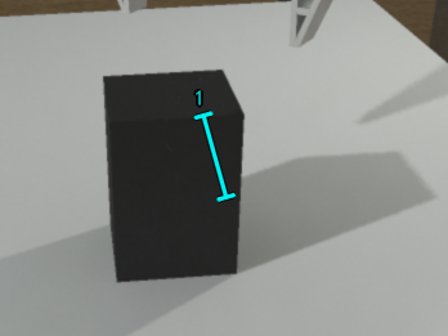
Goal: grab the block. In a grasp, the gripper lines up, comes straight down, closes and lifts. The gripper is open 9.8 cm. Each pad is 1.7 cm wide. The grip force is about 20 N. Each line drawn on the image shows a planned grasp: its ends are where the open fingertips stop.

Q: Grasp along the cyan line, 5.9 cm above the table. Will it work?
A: Yes
